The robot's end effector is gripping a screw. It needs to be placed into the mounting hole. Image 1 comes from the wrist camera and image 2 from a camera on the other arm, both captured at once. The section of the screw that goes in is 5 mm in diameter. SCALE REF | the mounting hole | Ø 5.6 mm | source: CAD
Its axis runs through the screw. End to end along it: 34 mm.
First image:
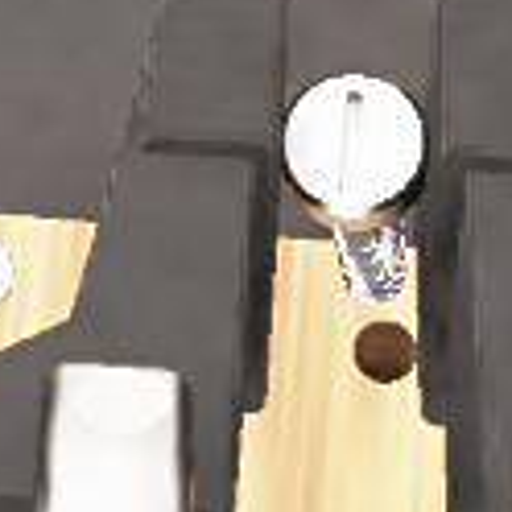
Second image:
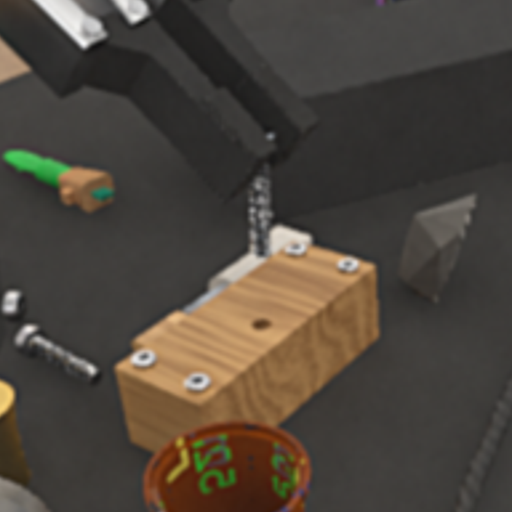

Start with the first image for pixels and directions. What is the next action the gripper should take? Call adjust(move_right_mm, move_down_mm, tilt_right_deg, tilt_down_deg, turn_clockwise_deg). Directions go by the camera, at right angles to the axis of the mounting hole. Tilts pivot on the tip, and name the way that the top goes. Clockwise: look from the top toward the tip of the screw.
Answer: adjust(1.9, 1.6, 5, 0, 0)
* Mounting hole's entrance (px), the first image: [385, 351]
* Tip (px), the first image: [374, 274]
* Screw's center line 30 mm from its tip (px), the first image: [356, 160]
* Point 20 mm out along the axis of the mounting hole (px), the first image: [398, 298]
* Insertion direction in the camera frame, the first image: [0.05, 0.32, 0.95]
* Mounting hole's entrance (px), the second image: [261, 324]
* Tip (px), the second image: [262, 255]
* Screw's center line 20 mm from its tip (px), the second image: [259, 184]
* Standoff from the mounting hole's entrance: 21.3 mm
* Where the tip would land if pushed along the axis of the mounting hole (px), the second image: [270, 322]
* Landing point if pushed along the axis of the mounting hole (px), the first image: [362, 333]
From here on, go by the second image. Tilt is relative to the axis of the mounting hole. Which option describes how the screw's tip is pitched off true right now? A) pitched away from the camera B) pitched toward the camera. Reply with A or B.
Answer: B
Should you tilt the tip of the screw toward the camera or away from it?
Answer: away
